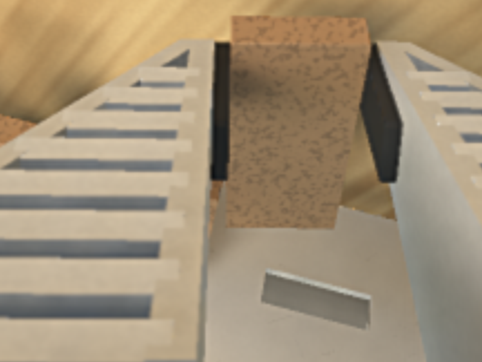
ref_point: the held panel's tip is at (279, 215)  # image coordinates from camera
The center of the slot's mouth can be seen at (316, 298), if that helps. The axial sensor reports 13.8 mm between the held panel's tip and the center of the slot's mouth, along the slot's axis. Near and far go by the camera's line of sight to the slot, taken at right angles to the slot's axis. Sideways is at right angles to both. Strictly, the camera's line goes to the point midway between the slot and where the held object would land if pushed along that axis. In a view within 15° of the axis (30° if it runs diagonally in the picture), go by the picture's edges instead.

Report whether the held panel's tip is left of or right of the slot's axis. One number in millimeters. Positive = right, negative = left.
-11.0
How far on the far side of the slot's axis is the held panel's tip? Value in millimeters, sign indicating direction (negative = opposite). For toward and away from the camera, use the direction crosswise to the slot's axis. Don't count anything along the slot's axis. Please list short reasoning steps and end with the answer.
Tip at (279, 215), slot at (316, 298)
Gap along the axis ≈ 13.8 mm
Pushed straight in, it lands at (265, 252)
Its miss has a component of 16.2 px farther from the camera
Scale that way ≈ 5.57 px/mm
Offset = 16.2 / 5.57 = 2.9 mm
So: 2.9
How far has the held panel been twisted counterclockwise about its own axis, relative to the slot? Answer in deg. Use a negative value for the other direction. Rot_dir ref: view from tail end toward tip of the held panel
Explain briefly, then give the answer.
Across its tip, its midline runs from (226, 214) to (332, 215)
Matched to the slot, that would run from (227, 204) to (332, 225)
So it's rolled about 11° counterclockwise
So: 11
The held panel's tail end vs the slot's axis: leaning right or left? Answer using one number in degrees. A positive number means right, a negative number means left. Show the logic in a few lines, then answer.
Tip at (279, 215)
30 mm back along its center line: (291, 104)
If it were straight, that would be at (317, 111)
The difference has a component of 25.6 px left
At about 7.19 px/mm, that's 25.6 / 7.19 = 3.6 mm
Its tail end leans asin(3.6 / 30) = 7° that way, so its tip points right
So: -7
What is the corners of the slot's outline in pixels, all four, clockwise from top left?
(266, 267), (371, 295), (369, 331), (260, 302)
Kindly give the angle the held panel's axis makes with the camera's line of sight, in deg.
29°
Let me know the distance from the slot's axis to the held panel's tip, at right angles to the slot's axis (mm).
11.4 mm
